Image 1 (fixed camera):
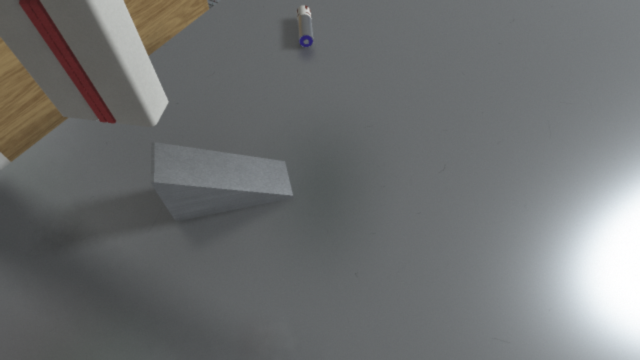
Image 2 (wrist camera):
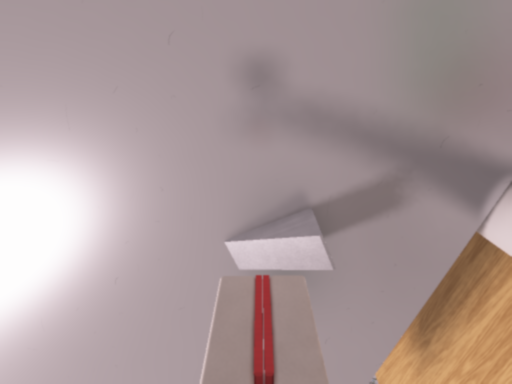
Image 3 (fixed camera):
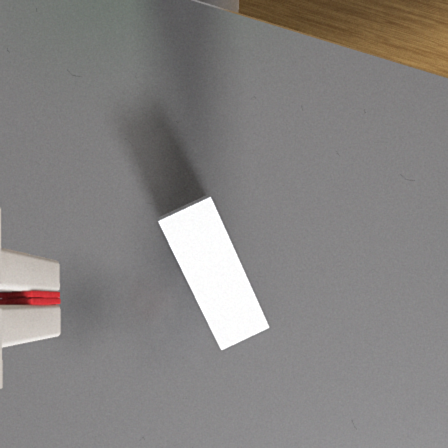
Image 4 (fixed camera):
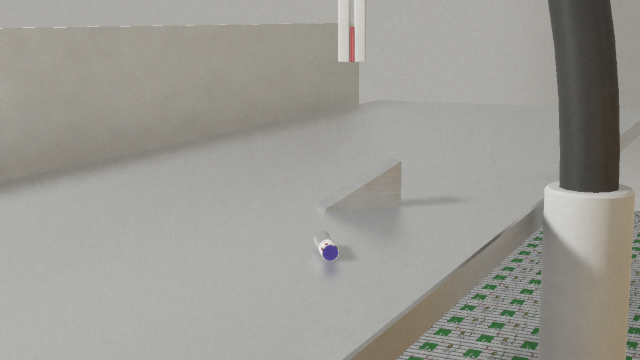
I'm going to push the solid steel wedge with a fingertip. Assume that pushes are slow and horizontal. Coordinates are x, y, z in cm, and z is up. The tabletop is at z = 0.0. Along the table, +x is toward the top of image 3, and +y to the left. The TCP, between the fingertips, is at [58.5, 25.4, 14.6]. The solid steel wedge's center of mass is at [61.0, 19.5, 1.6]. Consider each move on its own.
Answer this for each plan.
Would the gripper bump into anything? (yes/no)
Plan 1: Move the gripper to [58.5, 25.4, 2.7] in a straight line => no
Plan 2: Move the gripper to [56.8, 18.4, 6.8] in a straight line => no
